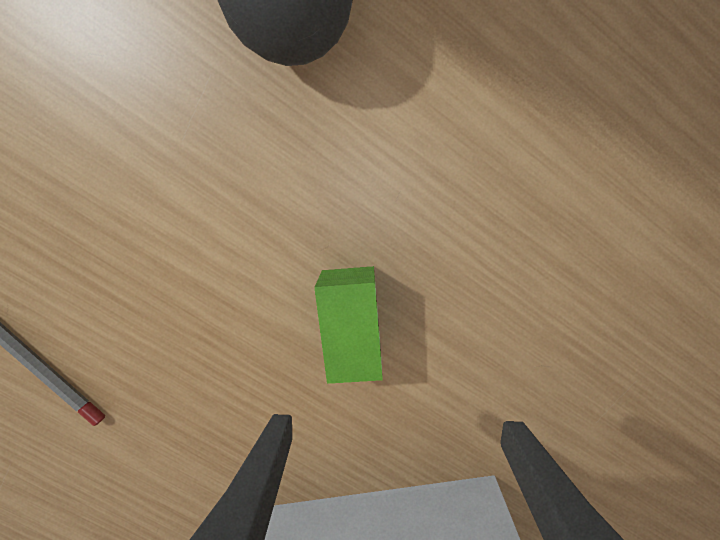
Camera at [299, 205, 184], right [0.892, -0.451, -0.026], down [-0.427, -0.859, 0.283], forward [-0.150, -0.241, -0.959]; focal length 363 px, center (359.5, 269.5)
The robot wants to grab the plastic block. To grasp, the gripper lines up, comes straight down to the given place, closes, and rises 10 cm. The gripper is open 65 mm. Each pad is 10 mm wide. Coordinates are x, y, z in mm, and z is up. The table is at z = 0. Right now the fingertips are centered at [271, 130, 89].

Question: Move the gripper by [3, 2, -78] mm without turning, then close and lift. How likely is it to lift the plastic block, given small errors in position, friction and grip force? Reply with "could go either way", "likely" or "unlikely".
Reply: could go either way
